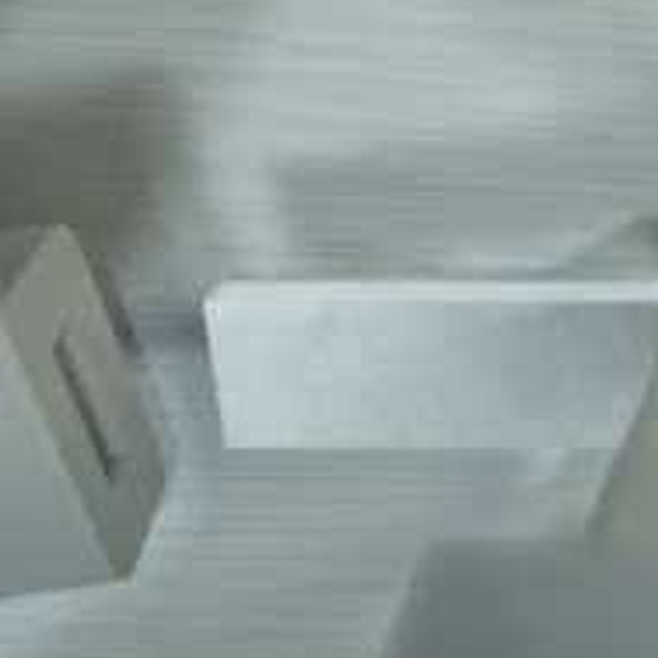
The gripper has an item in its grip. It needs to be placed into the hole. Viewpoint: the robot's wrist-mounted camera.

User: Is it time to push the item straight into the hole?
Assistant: Not yet. Tilt the item's tail end 8° up in the image and 4° farther from the camera, pivoting on its leading end. Roll it 11° counterclockwise, as seen from its tail end. Move the item 2 mm down in the image and 4 mm closer to the camera. Then slide it straight in.
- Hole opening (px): (91, 404)
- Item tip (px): (222, 365)
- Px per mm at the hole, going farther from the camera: 4.1
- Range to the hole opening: 15.0 cm
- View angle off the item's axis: 69°
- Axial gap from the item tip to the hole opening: 13 mm
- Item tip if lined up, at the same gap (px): (212, 387)
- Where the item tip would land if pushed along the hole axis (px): (104, 382)
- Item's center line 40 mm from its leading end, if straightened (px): (581, 314)
